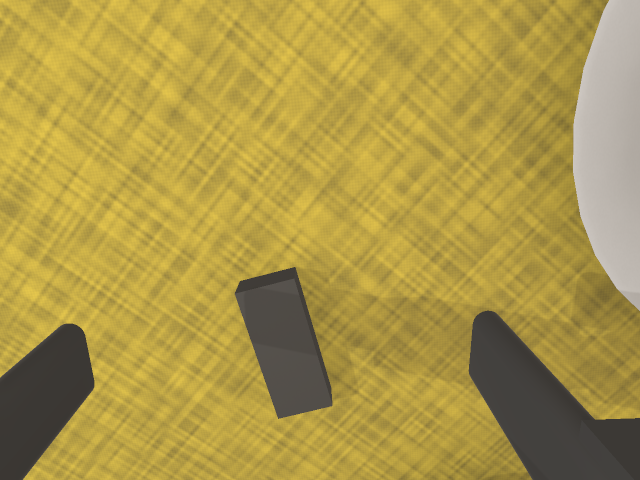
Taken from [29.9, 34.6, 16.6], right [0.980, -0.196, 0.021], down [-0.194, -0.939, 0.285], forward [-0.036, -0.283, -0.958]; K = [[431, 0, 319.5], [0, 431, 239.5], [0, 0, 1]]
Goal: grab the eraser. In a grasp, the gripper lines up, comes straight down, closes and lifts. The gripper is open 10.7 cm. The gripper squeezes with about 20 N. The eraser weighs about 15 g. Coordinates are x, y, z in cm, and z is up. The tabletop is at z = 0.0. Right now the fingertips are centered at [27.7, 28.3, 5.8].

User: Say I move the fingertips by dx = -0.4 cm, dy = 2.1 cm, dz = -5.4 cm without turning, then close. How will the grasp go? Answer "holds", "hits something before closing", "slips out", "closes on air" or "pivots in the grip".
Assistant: closes on air

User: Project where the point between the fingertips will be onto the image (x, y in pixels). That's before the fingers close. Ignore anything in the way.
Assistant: [267, 234]

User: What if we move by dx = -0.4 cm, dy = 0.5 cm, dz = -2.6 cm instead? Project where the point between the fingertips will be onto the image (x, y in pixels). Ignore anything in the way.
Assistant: [271, 301]

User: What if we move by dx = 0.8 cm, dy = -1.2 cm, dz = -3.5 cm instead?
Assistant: [316, 325]
